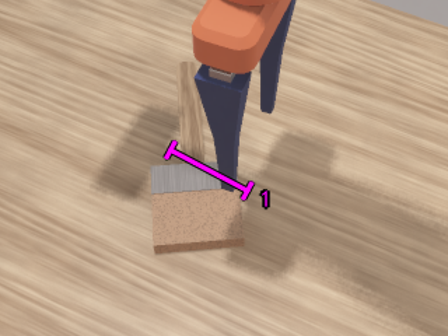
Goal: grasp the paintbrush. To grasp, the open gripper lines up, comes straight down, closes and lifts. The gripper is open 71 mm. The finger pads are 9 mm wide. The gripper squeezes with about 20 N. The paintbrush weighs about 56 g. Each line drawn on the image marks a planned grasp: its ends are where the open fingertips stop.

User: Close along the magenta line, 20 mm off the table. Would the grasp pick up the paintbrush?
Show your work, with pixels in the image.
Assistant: Open fingertips: (170, 150) and (247, 190)
Way in: clear.
Between the pads: nothing. They close 7 mm short of it.
Answer: No
